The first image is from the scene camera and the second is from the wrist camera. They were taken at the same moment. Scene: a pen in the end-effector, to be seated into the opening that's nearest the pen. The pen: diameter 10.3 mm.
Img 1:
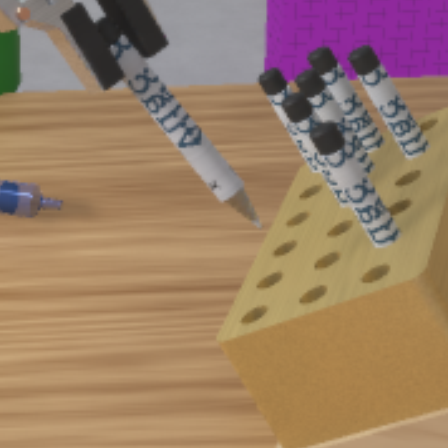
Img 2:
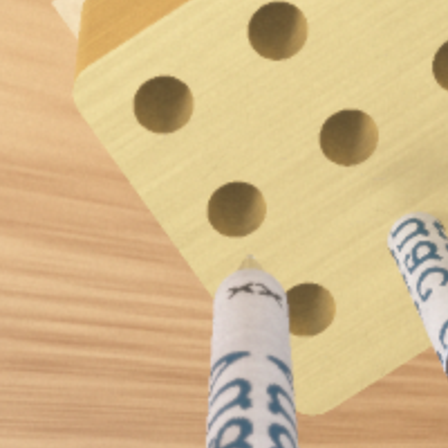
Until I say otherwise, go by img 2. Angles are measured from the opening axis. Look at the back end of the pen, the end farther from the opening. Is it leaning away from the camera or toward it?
Toward it
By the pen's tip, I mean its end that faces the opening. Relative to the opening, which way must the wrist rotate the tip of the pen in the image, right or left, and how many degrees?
Left, 5 degrees
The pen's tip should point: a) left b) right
a
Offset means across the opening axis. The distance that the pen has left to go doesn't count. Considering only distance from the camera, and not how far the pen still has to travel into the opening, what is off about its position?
It is too close to the camera
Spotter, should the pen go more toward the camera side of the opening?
No
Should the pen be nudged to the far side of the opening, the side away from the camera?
Yes
